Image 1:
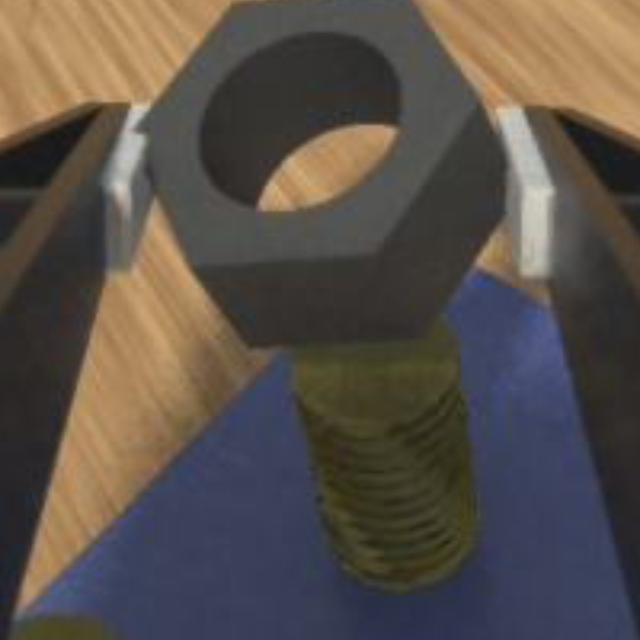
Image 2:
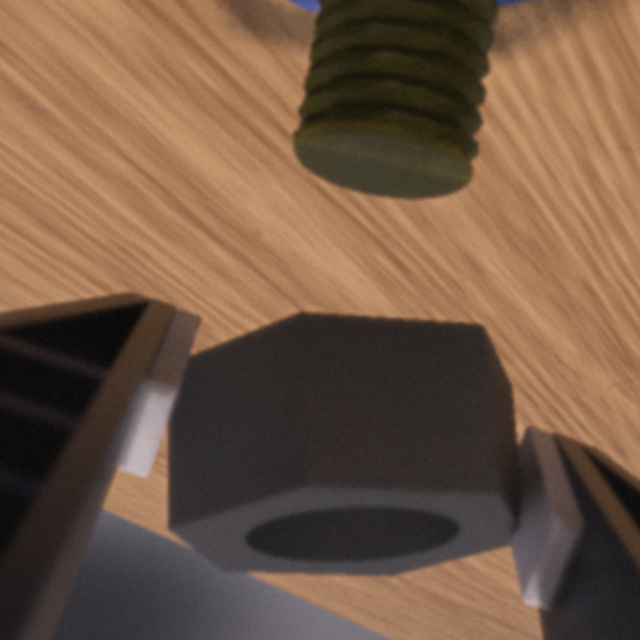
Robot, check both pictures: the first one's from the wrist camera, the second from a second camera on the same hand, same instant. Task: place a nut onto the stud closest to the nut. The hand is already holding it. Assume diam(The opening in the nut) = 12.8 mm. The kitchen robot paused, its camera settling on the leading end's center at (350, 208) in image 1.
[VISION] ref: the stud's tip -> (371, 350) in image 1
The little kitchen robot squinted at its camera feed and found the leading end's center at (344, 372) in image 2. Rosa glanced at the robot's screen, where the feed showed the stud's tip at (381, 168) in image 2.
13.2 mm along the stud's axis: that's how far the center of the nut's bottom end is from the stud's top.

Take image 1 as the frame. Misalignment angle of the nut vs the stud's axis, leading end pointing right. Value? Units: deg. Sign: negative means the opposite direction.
12
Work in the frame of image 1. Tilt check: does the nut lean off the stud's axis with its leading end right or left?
right
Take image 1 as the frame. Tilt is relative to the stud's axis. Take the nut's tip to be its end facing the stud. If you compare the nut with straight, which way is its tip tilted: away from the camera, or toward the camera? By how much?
Away from the camera, 7 degrees
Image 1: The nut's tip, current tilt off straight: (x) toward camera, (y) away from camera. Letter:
y
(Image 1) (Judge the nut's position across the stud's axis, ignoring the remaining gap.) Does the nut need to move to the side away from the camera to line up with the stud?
No
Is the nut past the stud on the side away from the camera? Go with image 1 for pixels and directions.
Yes
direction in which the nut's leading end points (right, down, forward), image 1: [0.33, 0.63, 0.71]
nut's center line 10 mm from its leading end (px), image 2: (352, 532)
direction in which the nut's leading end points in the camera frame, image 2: [-0.04, -0.91, 0.42]
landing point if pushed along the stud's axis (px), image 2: (377, 173)
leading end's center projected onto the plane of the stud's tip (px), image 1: (372, 336)
